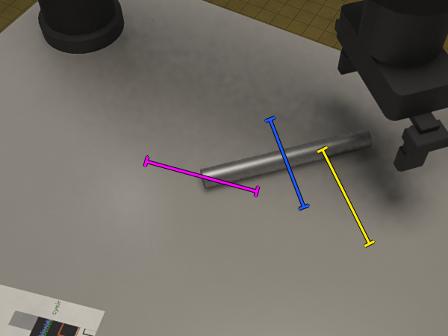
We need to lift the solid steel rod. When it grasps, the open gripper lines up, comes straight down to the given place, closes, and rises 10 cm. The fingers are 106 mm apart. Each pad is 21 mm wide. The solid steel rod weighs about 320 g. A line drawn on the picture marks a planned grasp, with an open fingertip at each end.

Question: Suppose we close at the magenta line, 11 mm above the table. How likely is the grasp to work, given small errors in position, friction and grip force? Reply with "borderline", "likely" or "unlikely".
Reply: unlikely
